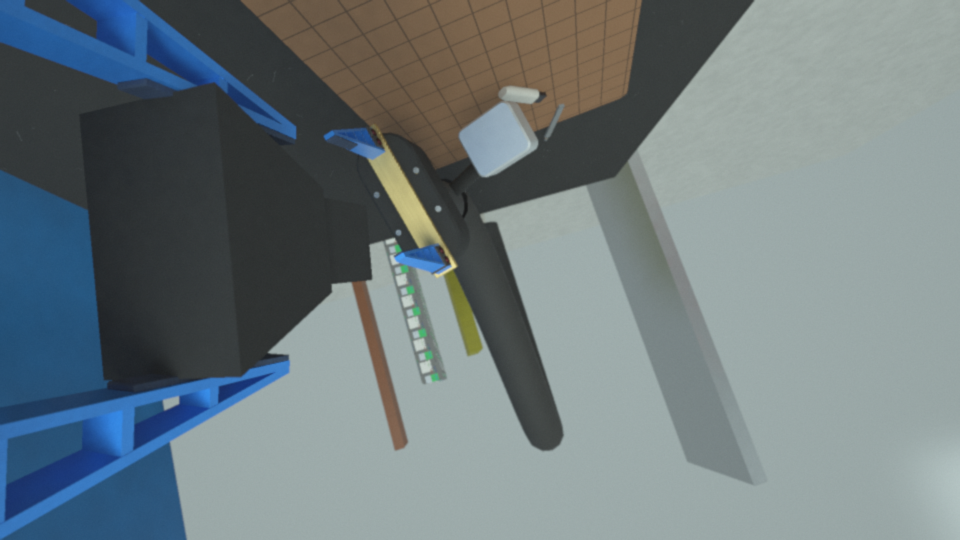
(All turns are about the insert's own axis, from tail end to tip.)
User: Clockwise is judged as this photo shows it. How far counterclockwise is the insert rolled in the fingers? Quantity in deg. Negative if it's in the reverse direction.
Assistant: +5
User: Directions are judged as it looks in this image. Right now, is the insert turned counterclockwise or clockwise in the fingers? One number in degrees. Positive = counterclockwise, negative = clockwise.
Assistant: +5
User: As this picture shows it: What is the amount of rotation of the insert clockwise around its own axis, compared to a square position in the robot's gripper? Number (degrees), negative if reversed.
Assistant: -5
